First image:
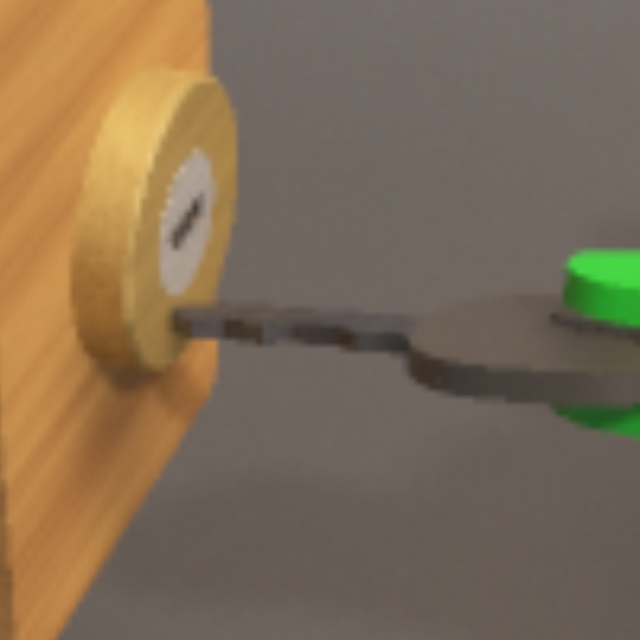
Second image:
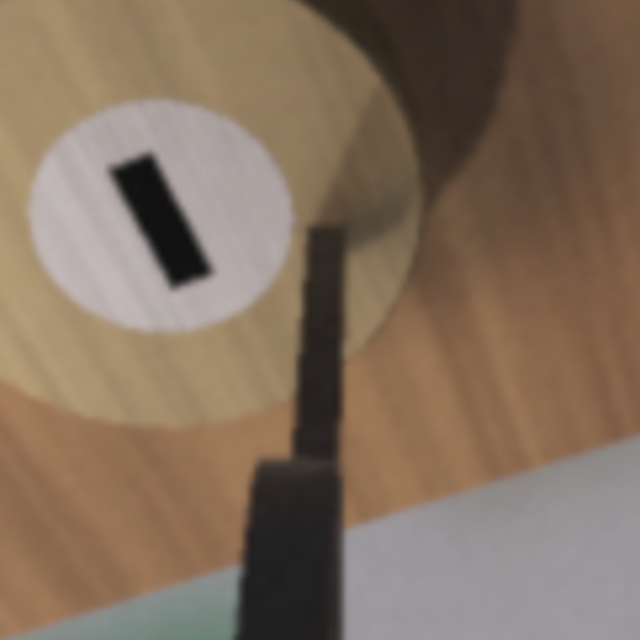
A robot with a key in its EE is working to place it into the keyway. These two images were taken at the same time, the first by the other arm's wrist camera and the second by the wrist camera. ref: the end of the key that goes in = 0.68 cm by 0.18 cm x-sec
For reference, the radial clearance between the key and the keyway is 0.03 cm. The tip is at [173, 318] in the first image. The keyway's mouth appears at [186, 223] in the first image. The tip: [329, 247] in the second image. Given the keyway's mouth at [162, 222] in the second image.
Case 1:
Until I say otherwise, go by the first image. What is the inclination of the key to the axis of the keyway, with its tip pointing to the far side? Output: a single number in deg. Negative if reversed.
4

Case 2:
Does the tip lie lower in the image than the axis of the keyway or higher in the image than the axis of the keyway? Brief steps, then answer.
Tip at [173, 318], keyway at [186, 223]
Gap along the axis ≈ 0.3 mm
Pushed straight in, it lands at [170, 318]
Its miss has a component of 95.7 px toward the bottom of the picture
Scale that way ≈ 11.56 px/mm
Offset = 95.7 / 11.56 = 8.3 mm
Final answer: Lower

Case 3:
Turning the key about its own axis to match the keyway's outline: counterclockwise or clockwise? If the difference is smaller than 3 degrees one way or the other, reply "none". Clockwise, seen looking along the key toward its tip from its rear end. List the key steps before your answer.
Across its tip, its midline runs from [173, 308] to [174, 329]
Matched to the keyway, that would run from [172, 310] to [175, 327]
So it's rolled about 20° clockwise
Final answer: Counterclockwise

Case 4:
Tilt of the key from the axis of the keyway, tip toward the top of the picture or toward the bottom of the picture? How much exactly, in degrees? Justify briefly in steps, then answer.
Tip at [173, 318]
30 mm back along its center line: [505, 342]
If it were straight, that would be at [507, 376]
The difference has a component of 32.8 px toward the top of the picture
At about 11.78 px/mm, that's 32.8 / 11.78 = 2.8 mm
Its rear end leans asin(2.8 / 30) = 5° that way, so its tip points toward the bottom of the picture
Final answer: 5 degrees down
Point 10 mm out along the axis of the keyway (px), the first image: [296, 242]
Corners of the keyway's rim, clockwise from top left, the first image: [201, 189], [202, 213], [171, 258], [170, 234]
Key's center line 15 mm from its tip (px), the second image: [317, 456]
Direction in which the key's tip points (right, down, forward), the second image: [0.03, -0.80, 0.60]
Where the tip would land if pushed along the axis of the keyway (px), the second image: [328, 243]

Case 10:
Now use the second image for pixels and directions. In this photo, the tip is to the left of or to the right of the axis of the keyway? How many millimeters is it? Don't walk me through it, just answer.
8.1 mm right
